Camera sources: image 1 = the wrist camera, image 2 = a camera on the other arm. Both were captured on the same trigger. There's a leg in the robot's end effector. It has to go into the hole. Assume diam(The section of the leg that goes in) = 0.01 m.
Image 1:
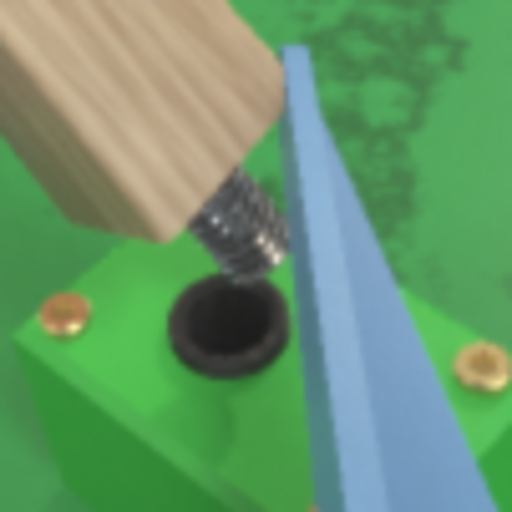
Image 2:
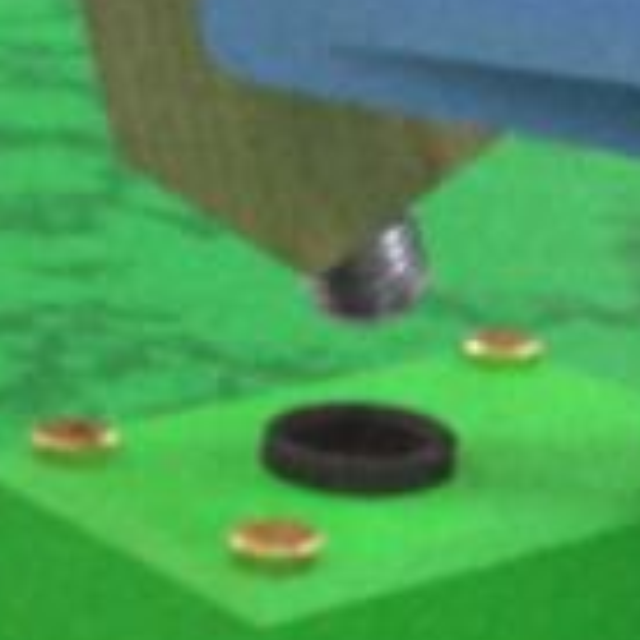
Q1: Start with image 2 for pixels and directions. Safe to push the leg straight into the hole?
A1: No. Tilt the leg's top 13° right and 27° to the far side, pivoting on its tip. Shift the leg 0.56 cm to the near side. Then slide it straight in.
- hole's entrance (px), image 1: (227,315)
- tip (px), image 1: (262,255)
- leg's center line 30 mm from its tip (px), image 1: (108,70)
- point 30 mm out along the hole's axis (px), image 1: (190,136)
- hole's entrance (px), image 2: (359,430)
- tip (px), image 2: (369,287)
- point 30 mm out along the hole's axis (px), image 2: (374,50)
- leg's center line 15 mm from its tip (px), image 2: (330,143)
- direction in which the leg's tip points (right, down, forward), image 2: [0.24, 0.78, 0.57]
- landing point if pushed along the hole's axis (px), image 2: (365,407)
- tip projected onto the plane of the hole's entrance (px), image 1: (272,310)
